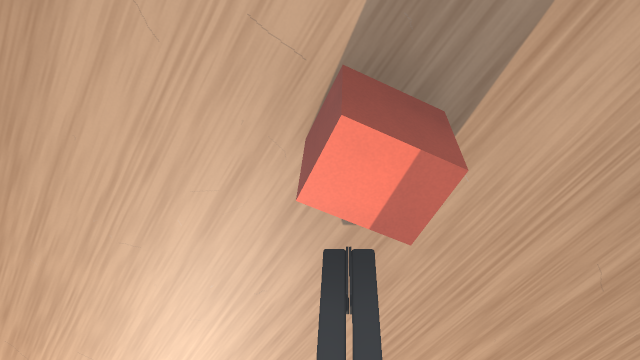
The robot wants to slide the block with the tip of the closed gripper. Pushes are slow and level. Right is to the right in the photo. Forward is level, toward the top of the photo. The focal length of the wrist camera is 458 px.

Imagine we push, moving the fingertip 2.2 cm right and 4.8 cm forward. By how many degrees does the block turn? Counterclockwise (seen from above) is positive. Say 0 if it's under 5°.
51

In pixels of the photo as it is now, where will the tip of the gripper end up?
[428, 142]

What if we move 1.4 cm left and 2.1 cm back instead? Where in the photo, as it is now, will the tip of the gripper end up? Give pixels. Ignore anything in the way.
[309, 295]
